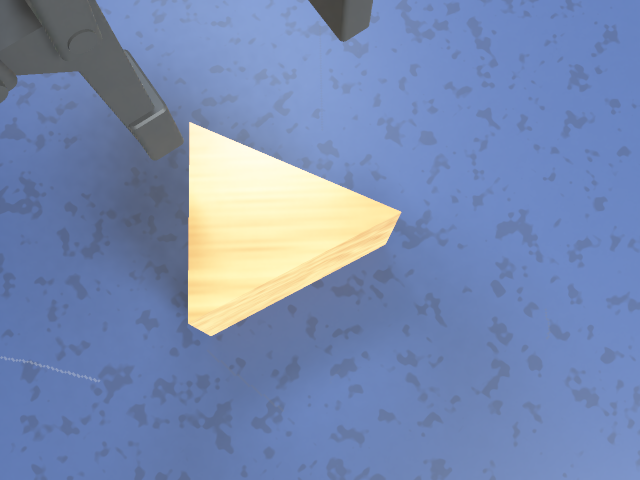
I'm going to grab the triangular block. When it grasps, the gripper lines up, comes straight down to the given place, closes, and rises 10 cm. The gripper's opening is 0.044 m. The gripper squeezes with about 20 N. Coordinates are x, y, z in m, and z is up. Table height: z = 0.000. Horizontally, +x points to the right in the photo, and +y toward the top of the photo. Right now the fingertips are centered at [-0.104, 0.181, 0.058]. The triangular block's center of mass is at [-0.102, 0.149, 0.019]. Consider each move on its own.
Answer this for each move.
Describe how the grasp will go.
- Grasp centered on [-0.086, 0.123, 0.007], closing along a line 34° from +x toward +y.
The fingers miss it, and close on air.
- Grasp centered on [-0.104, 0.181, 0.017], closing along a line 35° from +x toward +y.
A finger hits the triangular block on the way in.
